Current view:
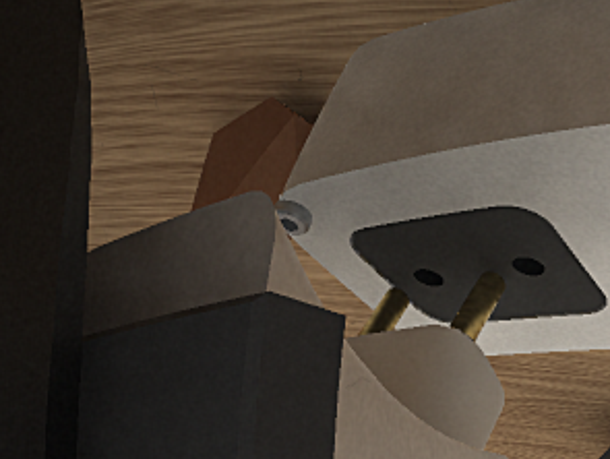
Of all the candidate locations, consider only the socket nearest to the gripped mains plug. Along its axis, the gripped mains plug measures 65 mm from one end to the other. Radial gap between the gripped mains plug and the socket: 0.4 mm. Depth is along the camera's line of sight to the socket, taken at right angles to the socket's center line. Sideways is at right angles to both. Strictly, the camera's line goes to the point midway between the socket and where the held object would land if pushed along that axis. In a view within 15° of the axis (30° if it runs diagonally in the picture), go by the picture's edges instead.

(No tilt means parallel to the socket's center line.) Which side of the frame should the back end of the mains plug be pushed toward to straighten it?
Right
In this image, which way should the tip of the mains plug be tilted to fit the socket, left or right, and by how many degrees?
Left, 12 degrees
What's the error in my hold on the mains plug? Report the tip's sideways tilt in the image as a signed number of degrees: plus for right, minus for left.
12°
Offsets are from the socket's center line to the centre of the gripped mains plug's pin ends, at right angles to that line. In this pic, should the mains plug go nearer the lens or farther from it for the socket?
Nearer
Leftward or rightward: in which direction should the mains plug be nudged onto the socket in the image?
Rightward
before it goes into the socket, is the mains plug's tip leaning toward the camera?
no
